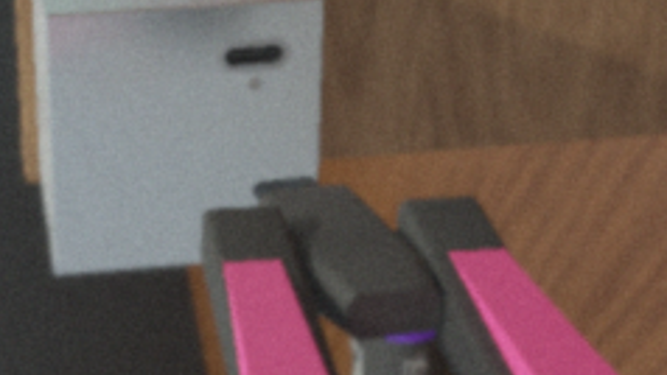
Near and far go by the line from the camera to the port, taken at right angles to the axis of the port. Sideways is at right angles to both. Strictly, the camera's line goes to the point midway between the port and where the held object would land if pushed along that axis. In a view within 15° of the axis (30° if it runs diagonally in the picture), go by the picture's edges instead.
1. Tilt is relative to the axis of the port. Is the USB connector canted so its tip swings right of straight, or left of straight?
Left
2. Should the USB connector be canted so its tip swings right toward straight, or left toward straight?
Right
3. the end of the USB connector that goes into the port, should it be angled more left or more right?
right
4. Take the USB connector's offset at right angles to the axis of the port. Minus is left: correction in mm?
5.5 mm
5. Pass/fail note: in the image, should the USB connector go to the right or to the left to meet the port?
To the right
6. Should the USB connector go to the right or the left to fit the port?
It should go to the right.
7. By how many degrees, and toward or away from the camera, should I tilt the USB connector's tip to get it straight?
6 degrees, toward the camera.
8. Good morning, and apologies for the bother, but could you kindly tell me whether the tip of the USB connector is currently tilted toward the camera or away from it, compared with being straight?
Away
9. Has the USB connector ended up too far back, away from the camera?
Yes
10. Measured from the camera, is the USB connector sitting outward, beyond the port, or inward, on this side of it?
Outward
